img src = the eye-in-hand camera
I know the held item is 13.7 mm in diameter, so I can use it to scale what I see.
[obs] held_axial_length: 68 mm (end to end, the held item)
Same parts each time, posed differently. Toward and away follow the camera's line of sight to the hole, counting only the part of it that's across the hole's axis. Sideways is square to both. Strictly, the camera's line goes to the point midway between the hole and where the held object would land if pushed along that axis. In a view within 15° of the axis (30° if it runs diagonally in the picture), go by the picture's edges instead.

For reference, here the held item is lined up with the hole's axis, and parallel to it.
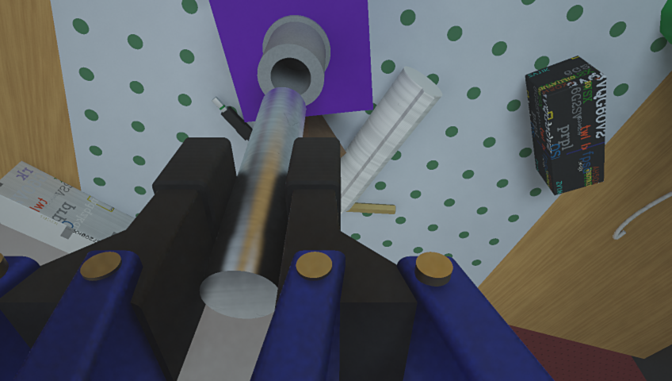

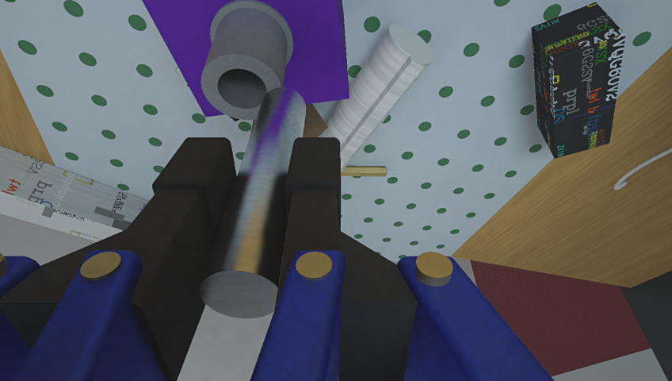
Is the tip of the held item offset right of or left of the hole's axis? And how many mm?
Right, 13 mm
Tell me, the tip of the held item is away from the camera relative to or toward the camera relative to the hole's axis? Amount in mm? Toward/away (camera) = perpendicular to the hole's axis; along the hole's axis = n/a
Away, 2 mm
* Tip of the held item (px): (283, 108)
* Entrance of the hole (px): (242, 89)
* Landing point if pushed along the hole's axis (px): (284, 104)
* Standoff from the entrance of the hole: 2 mm

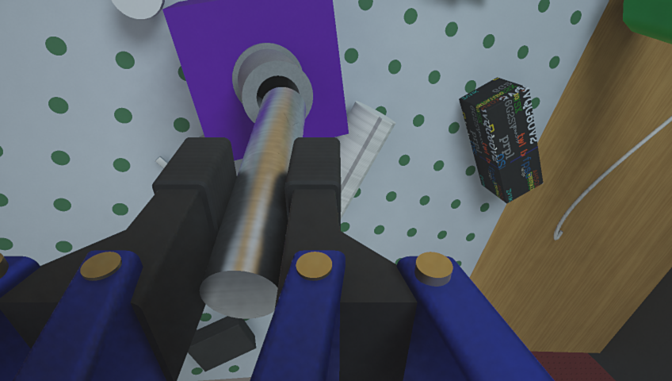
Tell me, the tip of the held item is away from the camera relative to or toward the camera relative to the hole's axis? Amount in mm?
0 mm
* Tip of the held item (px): (283, 108)
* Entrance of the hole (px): (278, 97)
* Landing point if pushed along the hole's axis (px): (278, 98)
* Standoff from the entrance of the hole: 12 mm

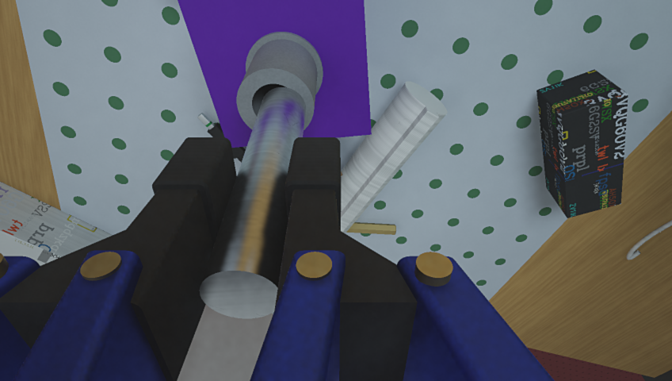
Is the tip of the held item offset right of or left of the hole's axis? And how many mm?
Right, 3 mm
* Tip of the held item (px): (283, 108)
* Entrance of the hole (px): (275, 106)
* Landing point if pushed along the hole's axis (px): (284, 107)
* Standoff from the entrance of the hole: 0 mm

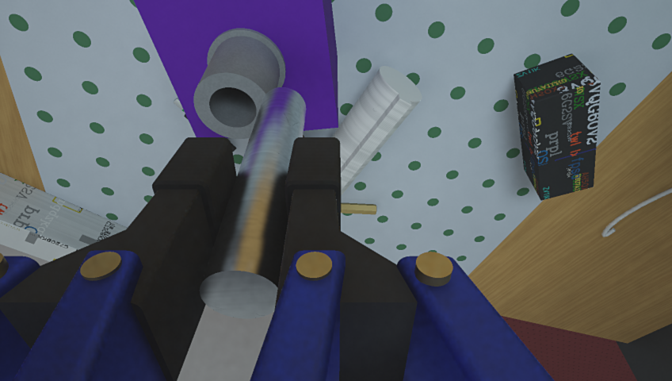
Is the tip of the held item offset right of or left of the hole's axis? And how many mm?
Right, 15 mm
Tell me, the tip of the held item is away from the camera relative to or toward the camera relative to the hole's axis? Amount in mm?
Toward, 6 mm
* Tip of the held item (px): (283, 108)
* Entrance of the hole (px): (233, 108)
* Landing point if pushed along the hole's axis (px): (284, 106)
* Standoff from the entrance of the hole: 1 mm

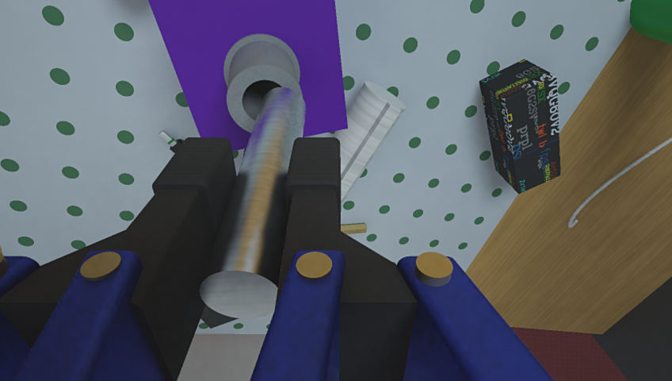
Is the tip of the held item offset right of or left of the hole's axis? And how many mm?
Right, 5 mm
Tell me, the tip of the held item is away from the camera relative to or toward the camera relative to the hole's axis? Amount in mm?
0 mm
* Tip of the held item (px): (283, 108)
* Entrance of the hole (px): (265, 102)
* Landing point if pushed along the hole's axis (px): (282, 101)
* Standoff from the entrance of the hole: 5 mm
